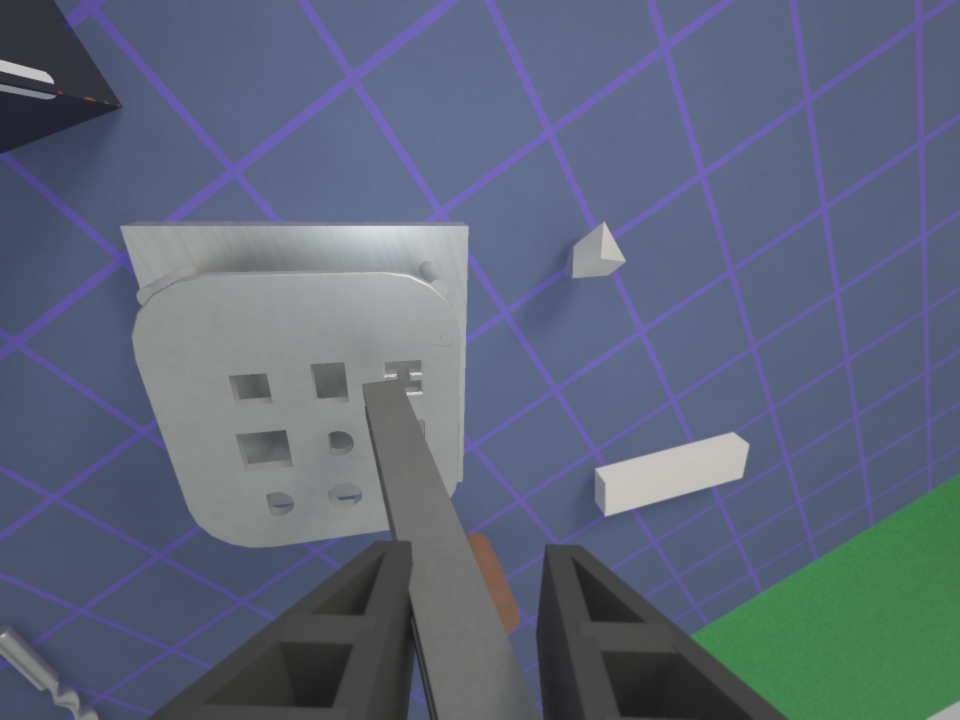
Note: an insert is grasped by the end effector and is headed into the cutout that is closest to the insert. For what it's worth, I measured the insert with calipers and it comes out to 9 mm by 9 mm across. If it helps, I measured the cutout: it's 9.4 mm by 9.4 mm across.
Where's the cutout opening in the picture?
x=403, y=378

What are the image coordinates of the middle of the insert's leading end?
x=382, y=397

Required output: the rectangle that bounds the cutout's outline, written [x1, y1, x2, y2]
[384, 361, 421, 394]

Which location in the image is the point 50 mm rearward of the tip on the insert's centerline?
x=432, y=560

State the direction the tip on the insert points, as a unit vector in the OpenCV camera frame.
[-0.32, -0.41, 0.85]

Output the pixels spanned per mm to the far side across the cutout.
3.3

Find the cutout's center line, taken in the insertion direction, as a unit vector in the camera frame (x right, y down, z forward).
[-0.21, -0.44, 0.87]

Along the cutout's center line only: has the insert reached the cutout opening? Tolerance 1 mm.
No

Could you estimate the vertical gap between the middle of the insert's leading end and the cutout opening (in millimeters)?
10.6 mm

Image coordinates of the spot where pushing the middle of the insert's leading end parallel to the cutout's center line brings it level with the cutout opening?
x=381, y=377

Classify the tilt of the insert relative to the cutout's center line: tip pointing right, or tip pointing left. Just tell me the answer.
Left

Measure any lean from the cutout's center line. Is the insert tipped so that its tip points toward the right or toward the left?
Its tip points toward the left.

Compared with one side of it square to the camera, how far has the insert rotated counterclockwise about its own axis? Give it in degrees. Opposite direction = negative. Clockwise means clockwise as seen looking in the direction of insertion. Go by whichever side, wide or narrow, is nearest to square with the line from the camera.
-10.0

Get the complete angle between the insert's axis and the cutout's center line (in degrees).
6.5°
